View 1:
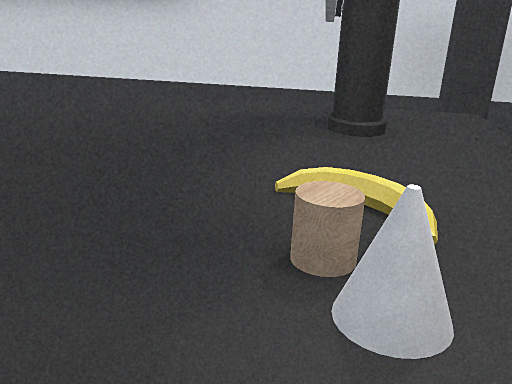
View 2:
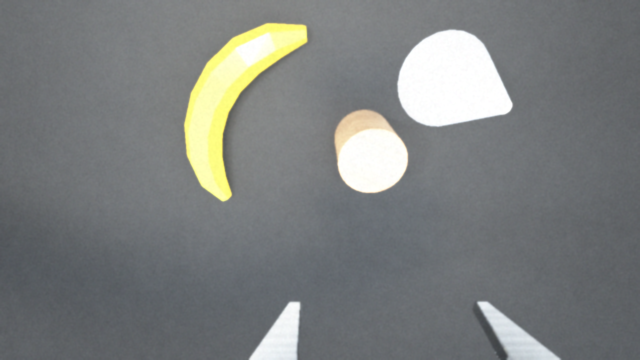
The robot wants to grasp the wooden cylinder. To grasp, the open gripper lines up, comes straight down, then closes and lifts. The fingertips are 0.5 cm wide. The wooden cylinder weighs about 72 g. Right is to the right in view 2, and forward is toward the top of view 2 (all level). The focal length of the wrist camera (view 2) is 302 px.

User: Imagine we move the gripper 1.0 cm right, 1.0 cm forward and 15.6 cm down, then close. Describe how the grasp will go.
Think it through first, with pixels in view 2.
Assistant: Open fingertips: (321, 148) and (403, 148)
Their height above the table: 2.4 cm
Way in: clear.
The fingers overlap it by 3.3 cm from their tips.
Width at the pads: 5.1 cm
Once gripped, the pads press on it head-on.
Weight: about 72 g
Center of mass: (367, 148), 0.1 cm horizontally from the middle of where it's gripped
The pads can hold that.
Answer: It's held firmly, and lifts cleanly.

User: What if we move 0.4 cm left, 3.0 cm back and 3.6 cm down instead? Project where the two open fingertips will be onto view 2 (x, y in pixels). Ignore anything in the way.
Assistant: (298, 291) and (424, 290)

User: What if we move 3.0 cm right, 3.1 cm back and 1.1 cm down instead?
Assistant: (365, 330) and (509, 329)

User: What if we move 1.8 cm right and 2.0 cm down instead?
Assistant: (341, 270) and (490, 269)

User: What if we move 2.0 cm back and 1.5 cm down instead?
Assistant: (304, 309) and (449, 308)

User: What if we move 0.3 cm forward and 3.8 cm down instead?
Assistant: (304, 240) and (440, 240)

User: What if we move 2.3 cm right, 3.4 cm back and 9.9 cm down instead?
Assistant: (339, 229) and (433, 229)

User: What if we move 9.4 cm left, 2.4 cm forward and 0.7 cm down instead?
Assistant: (59, 249) and (241, 249)
